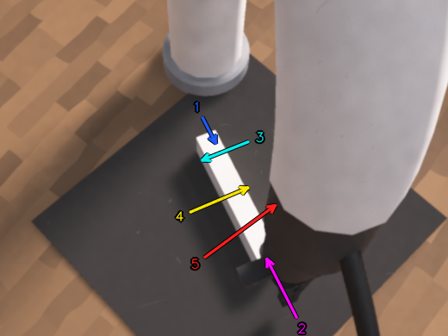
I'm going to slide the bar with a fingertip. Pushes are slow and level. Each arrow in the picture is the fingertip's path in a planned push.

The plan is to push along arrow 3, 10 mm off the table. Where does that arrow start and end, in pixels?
From [248, 141] to [202, 160]

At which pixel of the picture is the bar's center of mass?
[237, 202]

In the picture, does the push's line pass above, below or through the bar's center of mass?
Above it

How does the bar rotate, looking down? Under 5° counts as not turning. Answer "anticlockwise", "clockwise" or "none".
anticlockwise
